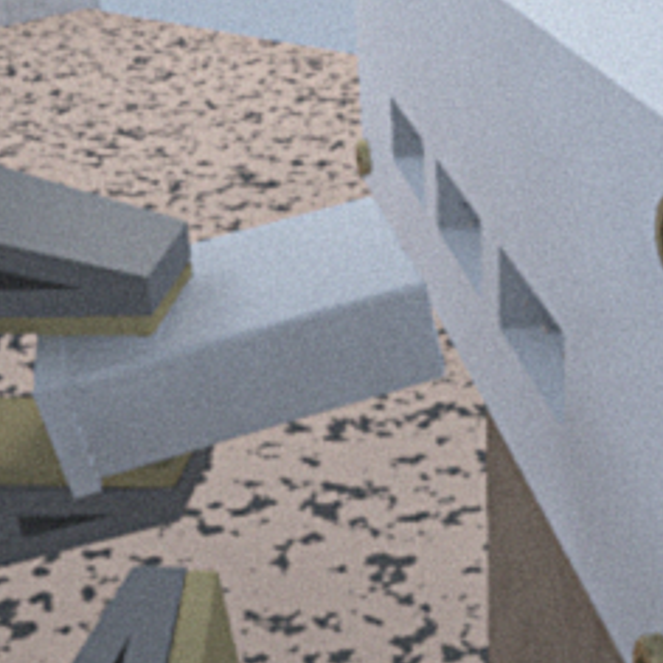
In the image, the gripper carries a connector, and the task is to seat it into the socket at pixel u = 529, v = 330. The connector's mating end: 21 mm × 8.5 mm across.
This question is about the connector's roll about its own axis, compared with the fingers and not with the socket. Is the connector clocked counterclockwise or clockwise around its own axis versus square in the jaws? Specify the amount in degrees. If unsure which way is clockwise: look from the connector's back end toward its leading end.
0 deg
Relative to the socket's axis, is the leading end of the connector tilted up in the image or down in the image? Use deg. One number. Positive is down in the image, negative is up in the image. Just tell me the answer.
-9
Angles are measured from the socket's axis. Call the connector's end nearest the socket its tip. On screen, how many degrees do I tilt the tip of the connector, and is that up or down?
9°, down
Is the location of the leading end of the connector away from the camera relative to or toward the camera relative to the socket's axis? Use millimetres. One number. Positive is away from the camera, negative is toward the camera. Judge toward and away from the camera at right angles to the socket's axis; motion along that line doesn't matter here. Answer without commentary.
-9
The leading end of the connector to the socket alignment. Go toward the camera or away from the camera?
away
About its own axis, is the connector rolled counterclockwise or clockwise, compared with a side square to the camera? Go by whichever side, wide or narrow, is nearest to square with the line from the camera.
clockwise
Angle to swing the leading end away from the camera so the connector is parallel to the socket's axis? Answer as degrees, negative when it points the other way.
+3
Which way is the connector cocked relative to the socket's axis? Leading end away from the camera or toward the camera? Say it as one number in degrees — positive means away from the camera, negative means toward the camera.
-3
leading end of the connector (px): x=407, y=280
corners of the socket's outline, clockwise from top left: x=498, y=242, x=565, y=334, x=563, y=430, x=498, y=327
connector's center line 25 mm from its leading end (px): x=106, y=364
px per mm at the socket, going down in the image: 10.9
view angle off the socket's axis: 75 deg
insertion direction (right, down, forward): [0.97, -0.12, 0.23]
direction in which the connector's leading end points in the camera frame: [0.95, -0.28, 0.17]
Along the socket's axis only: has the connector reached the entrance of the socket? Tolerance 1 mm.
no
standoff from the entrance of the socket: 12 mm
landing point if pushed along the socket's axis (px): x=547, y=265
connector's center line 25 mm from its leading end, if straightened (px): x=94, y=314
